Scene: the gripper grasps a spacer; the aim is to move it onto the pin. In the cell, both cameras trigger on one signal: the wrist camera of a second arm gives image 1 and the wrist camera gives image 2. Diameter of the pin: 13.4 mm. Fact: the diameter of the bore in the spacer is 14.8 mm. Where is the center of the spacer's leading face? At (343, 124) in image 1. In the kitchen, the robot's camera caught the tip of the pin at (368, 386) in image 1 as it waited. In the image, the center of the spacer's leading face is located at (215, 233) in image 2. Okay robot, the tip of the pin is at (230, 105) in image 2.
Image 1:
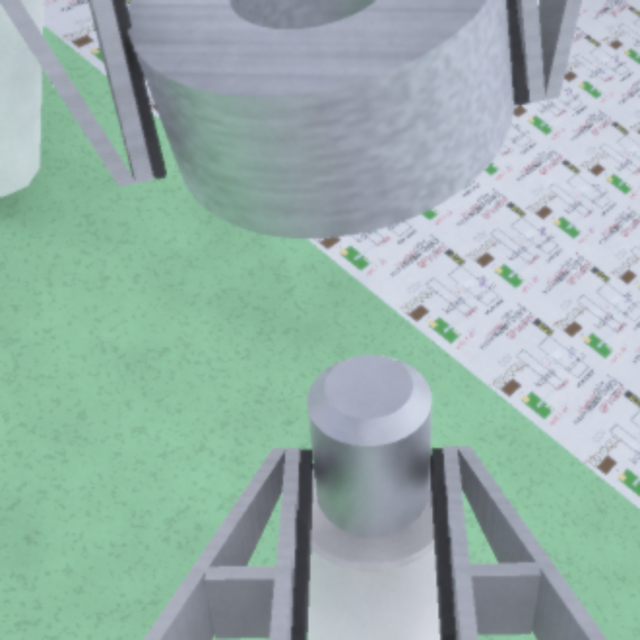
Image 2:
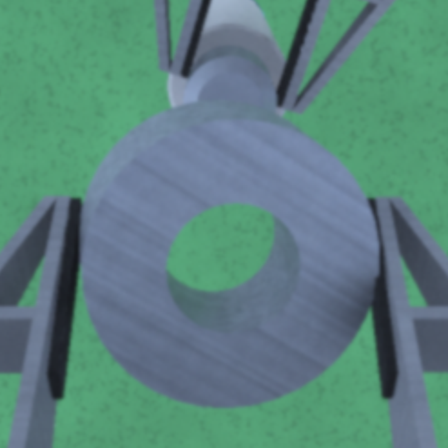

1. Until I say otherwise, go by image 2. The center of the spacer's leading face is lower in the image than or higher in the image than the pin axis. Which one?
Lower
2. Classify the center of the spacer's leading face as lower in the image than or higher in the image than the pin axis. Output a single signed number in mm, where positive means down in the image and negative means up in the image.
12
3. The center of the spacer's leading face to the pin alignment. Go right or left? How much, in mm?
2 mm right
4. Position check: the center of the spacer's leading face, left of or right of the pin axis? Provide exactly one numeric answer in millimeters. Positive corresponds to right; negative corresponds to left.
-2
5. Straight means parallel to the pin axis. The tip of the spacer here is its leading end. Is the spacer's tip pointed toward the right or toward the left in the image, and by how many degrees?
Toward the left, 8°
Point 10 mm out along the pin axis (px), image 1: (365, 315)
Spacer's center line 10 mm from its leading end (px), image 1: (323, 31)
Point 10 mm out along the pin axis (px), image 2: (230, 117)
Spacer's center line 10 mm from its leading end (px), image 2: (227, 256)
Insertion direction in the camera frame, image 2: [-0.02, -0.28, 0.96]
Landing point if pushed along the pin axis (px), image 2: (216, 188)
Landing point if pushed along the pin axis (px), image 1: (353, 309)
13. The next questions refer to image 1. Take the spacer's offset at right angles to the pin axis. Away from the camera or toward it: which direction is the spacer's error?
Away from the camera.
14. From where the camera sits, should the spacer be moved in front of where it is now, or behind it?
in front
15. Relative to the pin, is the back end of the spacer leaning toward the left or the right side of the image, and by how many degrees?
Toward the left side, 8 degrees
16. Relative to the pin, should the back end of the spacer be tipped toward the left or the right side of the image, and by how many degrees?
Toward the right side, 8 degrees
